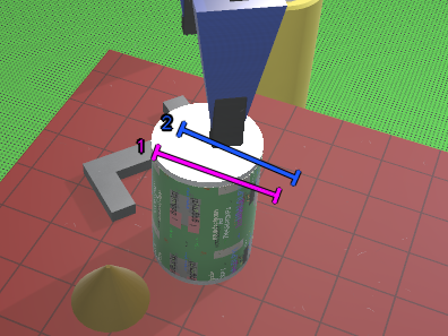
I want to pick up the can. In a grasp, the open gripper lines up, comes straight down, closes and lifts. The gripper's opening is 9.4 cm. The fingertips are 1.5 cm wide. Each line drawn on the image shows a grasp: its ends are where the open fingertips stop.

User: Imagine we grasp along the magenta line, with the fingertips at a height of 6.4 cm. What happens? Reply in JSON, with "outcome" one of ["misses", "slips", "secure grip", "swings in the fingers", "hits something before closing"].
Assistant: {"outcome": "secure grip"}
